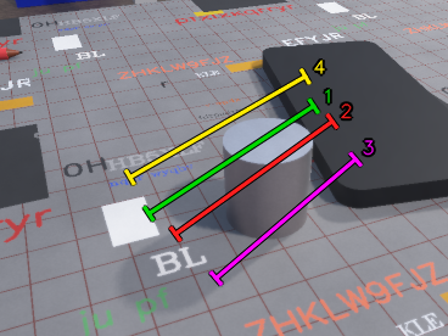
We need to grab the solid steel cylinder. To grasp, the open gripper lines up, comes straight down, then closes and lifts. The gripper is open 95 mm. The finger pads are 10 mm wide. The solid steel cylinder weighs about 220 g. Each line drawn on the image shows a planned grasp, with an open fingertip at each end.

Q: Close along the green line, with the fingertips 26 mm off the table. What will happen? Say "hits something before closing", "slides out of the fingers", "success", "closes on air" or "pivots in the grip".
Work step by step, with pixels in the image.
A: Open fingertips: (148, 213) and (313, 106)
Way in: clear.
The fingers overlap it by 7 mm from their tips.
Width at the pads: 31 mm
Once gripped, the pads press on it about 10° from head-on.
Weight: about 220 g
Center of mass: (267, 177), 9 mm horizontally from the middle of where it's gripped
The pads can hold that.
Answer: success
